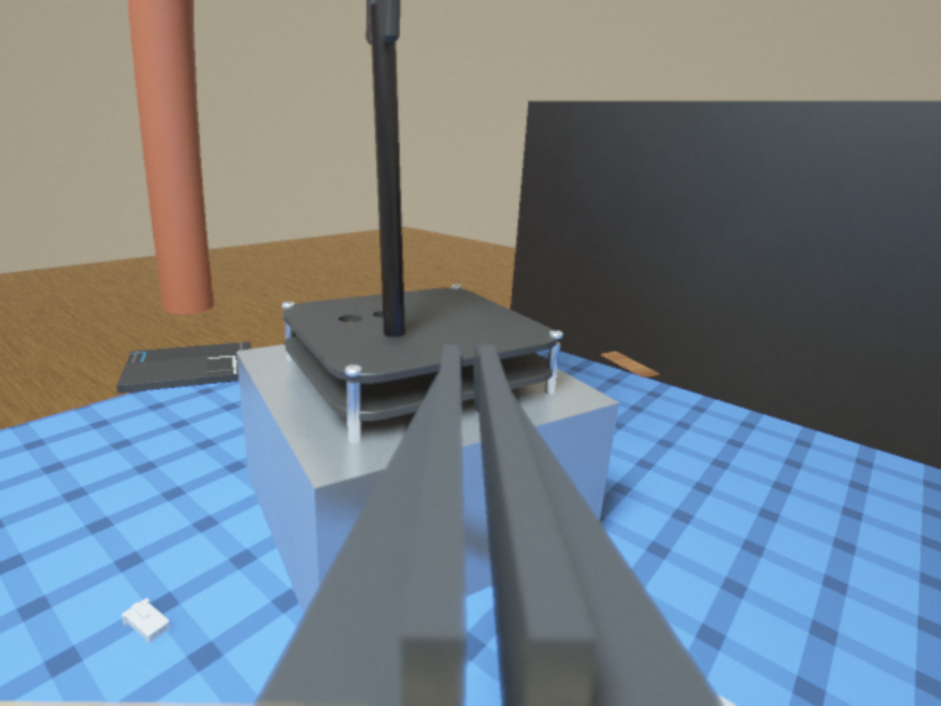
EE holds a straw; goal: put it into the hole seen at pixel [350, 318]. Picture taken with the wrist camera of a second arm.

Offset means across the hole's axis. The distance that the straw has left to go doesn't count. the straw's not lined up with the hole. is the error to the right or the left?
to the right
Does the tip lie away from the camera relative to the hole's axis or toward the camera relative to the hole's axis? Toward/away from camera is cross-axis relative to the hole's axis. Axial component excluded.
Toward
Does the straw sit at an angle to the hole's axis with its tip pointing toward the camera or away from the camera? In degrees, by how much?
5° toward
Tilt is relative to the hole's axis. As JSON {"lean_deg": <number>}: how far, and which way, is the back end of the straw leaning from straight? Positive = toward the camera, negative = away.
{"lean_deg": -5}
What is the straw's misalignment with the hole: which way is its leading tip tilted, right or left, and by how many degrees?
Right, 2 degrees
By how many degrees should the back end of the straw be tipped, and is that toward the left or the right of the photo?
2°, toward the right.
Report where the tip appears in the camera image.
(394, 334)
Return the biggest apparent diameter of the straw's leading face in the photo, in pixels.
22
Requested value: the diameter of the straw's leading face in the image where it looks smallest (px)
6
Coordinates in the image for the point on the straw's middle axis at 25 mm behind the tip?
(392, 280)
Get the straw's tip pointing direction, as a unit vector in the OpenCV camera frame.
[0.01, 0.97, 0.26]
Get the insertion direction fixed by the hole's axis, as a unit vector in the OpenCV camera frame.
[-0.05, 0.94, 0.34]
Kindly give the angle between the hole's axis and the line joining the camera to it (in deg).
72
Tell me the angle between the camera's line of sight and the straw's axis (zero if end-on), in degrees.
75
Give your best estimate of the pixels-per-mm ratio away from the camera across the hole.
0.6
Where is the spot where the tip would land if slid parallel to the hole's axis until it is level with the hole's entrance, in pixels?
(394, 337)
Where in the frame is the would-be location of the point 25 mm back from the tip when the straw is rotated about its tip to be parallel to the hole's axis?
(395, 281)
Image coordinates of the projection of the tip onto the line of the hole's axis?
(350, 315)
